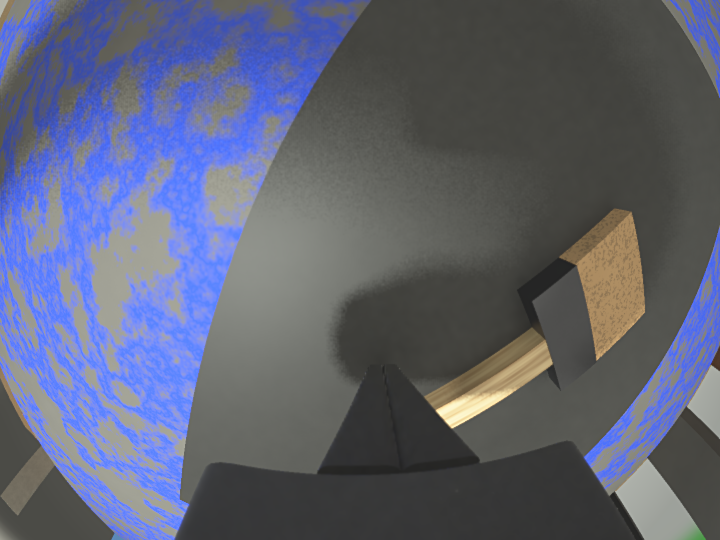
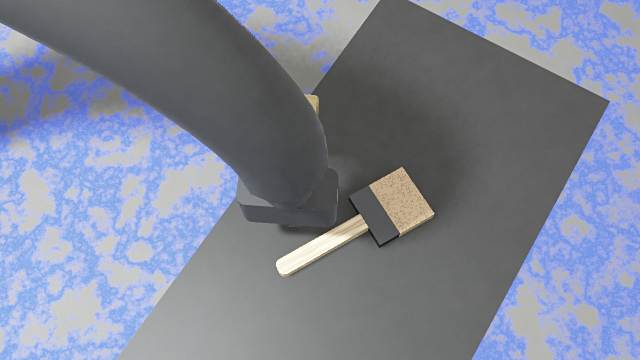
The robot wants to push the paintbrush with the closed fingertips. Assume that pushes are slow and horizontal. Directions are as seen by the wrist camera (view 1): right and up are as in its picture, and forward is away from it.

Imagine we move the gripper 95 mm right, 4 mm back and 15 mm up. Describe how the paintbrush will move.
It slides along with almost no turn.

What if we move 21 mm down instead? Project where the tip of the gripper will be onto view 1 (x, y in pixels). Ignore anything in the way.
[381, 414]
